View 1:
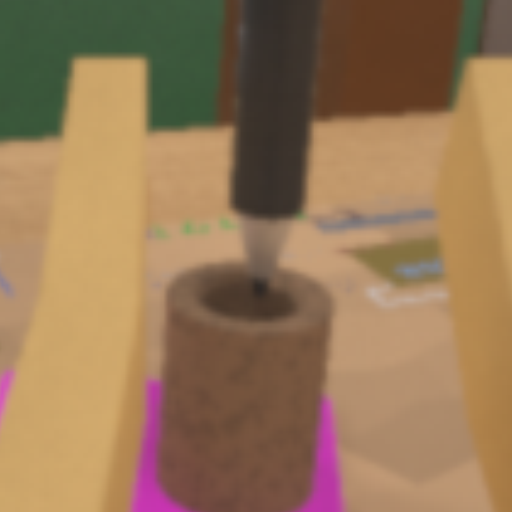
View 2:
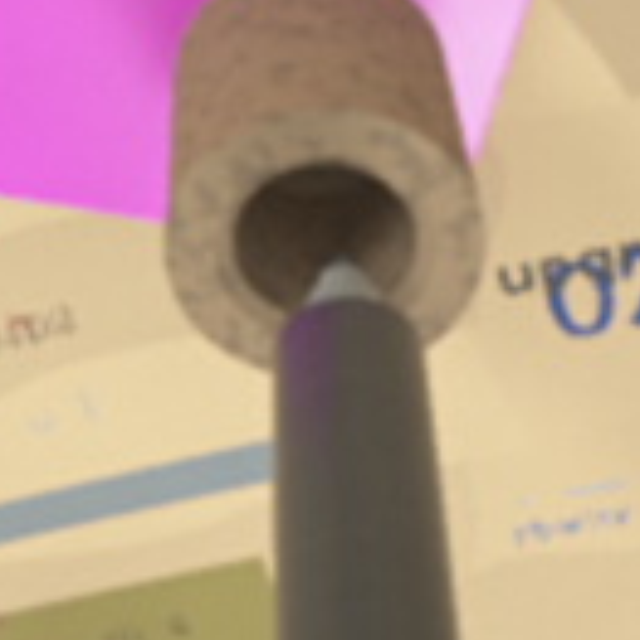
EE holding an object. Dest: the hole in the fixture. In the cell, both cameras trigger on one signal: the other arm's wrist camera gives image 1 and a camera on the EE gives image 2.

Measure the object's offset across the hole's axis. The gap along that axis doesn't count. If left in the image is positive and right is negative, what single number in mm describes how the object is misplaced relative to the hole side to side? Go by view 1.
-2.0 mm
